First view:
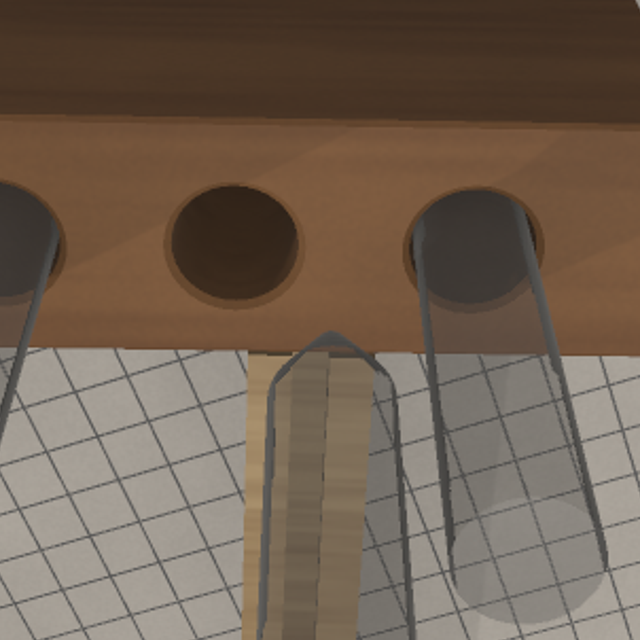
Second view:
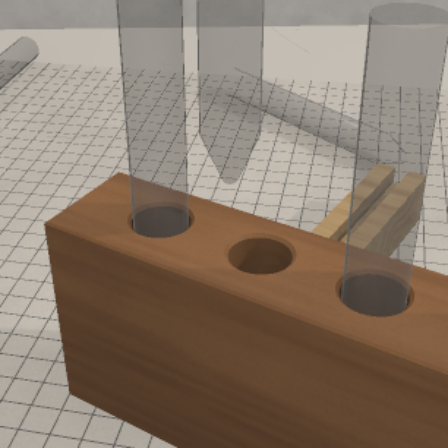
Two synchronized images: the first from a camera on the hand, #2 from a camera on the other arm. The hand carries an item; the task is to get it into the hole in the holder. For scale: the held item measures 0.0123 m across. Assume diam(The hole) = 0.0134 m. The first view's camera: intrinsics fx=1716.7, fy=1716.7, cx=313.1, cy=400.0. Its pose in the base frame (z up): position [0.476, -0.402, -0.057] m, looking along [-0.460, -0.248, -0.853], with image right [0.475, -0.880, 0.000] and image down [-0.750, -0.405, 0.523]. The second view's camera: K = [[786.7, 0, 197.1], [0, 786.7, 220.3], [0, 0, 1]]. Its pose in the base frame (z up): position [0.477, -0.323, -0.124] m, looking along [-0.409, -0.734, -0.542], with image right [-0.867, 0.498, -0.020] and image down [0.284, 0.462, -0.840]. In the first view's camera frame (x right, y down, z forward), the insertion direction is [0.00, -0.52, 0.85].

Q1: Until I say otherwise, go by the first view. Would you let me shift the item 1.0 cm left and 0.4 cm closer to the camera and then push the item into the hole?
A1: Yes. It's already straight, so go ahead.
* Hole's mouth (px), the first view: (234, 247)
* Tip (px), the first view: (331, 344)
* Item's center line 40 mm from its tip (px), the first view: (335, 591)
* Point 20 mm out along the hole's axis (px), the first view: (226, 341)
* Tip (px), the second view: (229, 180)
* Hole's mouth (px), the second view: (260, 252)
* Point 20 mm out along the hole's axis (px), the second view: (262, 167)
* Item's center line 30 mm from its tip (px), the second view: (230, 41)
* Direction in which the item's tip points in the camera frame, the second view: [0.02, 0.84, 0.54]
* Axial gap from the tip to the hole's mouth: 1.2 cm
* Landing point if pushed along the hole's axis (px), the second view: (229, 228)
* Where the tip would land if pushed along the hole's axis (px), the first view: (330, 288)
